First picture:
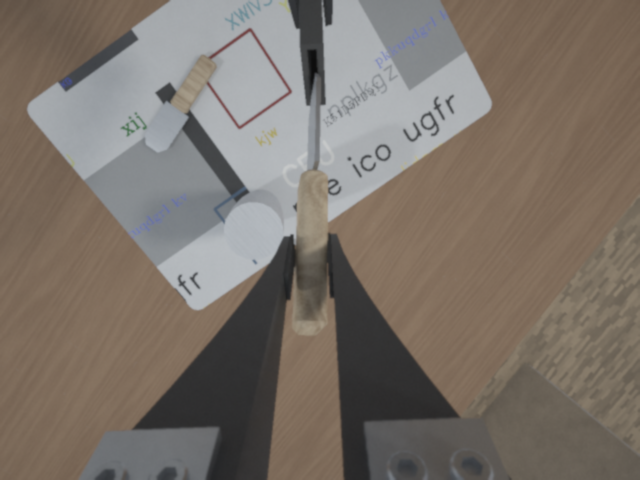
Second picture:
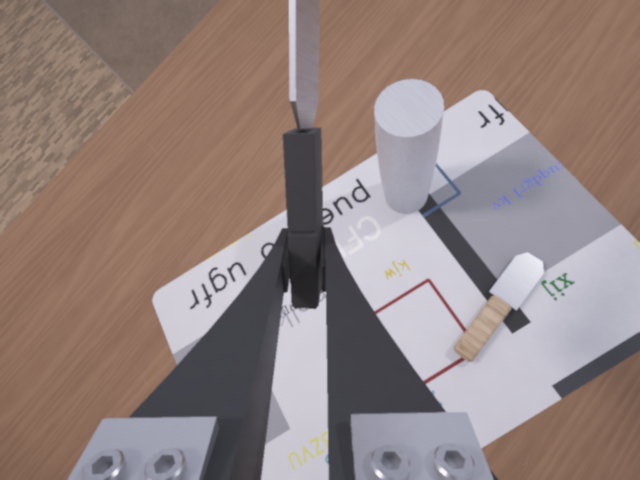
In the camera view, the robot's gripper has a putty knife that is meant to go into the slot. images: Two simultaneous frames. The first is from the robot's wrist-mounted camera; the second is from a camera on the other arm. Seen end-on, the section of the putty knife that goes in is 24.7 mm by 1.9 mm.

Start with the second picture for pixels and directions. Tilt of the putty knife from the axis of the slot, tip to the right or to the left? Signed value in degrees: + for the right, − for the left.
-2.2

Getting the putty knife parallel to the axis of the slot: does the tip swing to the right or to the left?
right

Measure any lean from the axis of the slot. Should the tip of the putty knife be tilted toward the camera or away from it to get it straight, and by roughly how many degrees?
Away from the camera, 1.7°

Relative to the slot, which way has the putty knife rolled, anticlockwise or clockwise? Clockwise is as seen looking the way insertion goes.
clockwise

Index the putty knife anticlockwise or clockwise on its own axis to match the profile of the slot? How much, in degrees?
anticlockwise, 11.4 degrees

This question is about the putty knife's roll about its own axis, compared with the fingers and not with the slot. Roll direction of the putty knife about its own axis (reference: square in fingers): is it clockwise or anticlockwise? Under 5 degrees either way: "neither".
clockwise

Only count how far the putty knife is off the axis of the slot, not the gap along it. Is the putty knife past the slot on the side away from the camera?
Yes

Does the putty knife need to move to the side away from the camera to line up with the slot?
No

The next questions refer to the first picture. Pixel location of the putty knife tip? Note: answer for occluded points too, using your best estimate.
[314, 85]

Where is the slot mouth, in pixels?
[313, 77]

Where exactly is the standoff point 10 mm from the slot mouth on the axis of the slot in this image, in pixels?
[314, 95]

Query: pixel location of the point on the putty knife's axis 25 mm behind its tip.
[313, 132]

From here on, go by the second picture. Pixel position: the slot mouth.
[304, 130]

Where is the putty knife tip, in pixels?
[305, 128]

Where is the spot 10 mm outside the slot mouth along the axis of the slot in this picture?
[303, 97]

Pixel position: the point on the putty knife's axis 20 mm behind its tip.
[305, 62]

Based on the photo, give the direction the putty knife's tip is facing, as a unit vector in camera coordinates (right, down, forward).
[-0.02, 0.95, 0.30]

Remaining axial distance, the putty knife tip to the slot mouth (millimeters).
0.4 mm

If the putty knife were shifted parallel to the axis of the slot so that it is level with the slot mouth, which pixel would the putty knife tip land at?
[305, 129]

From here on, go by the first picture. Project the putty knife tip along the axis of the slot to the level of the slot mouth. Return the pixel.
[314, 84]
